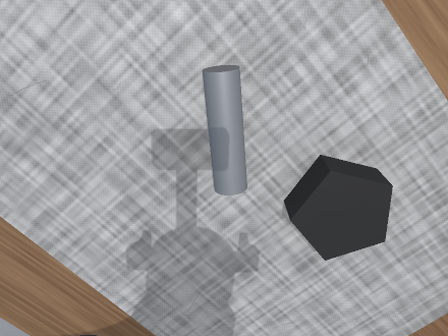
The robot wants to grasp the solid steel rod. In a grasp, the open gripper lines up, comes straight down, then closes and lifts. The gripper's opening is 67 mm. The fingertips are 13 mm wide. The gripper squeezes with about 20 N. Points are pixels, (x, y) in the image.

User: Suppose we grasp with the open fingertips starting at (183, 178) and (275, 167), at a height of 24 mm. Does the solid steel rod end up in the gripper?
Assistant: No.
